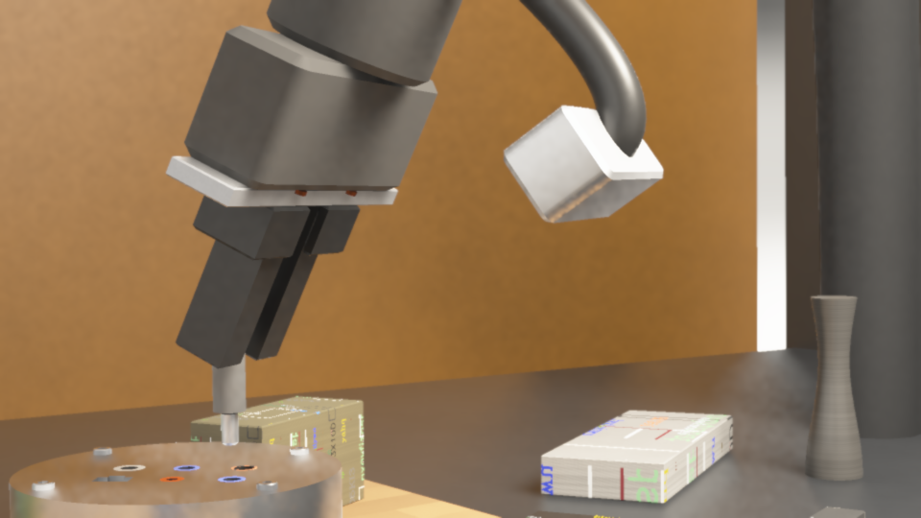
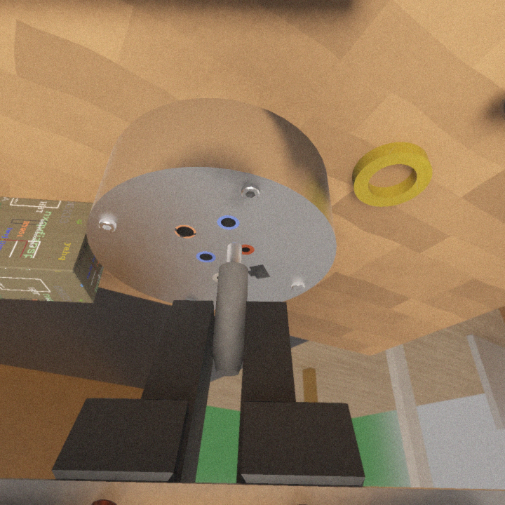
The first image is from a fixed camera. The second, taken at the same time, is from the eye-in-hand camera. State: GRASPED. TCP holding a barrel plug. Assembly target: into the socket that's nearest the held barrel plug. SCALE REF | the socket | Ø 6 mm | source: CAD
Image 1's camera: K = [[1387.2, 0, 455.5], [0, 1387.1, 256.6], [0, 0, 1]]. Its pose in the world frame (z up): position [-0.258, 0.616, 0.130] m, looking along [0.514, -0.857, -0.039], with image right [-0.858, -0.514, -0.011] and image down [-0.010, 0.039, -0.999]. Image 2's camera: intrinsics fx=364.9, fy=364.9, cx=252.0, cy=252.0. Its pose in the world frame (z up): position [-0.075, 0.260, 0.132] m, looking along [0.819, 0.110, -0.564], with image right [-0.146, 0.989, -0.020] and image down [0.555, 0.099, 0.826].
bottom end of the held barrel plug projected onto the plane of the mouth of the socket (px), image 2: (236, 220)
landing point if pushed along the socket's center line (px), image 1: (230, 481)
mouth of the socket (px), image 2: (228, 222)
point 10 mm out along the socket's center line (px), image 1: (231, 449)
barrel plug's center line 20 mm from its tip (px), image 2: (232, 291)
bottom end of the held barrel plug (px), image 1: (230, 444)
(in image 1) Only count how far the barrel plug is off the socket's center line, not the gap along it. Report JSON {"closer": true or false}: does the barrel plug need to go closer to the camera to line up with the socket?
{"closer": false}
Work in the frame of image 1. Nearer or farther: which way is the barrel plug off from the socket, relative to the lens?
Nearer
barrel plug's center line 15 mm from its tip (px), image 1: (229, 398)
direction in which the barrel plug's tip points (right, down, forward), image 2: [0.02, -0.83, 0.56]
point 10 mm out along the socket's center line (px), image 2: (226, 242)
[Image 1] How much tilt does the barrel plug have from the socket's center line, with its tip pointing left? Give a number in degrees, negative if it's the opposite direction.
0
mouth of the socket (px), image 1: (232, 479)
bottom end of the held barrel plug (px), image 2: (235, 245)
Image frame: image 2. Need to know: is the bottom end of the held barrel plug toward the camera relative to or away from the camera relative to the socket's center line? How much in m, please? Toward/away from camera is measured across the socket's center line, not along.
0.0019 m toward
